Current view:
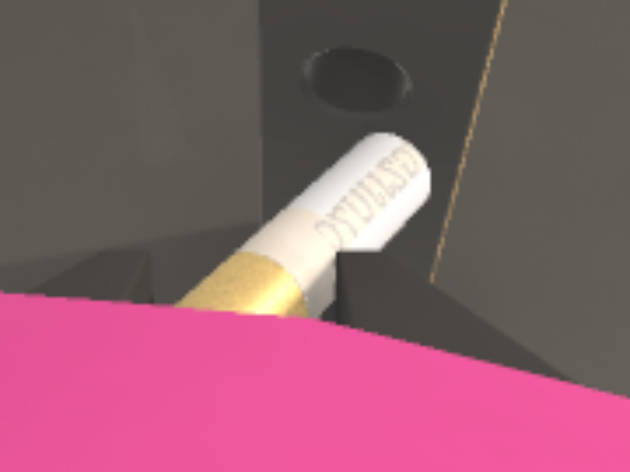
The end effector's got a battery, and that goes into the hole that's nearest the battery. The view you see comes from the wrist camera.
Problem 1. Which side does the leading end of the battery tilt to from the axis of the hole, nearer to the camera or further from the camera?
Further
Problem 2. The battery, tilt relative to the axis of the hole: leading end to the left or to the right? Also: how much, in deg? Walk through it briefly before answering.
Leading end at (393, 170)
30 mm back along its center line: (251, 309)
If it were straight, that would be at (357, 412)
The difference has a component of 120.4 px to the left
At about 9.98 px/mm, that's 120.4 / 9.98 = 12.1 mm
Its rear end leans asin(12.1 / 30) = 24° that way, so its leading end points to the right
Answer: 24° right
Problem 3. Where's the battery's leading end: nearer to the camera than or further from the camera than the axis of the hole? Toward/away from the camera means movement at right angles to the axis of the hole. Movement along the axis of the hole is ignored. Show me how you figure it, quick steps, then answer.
Leading end at (393, 170), hole at (355, 86)
Gap along the axis ≈ 7.5 mm
Pushed straight in, it lands at (400, 121)
Its miss has a component of 27.4 px further from the camera
Scale that way ≈ 4.93 px/mm
Offset = 27.4 / 4.93 = 5.6 mm
Answer: Further
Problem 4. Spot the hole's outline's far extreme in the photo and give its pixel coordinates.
(351, 116)
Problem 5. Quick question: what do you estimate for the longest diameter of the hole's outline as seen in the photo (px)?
102
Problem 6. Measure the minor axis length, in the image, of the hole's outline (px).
63
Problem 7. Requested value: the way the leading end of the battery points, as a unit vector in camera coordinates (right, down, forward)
[0.54, -0.37, 0.76]
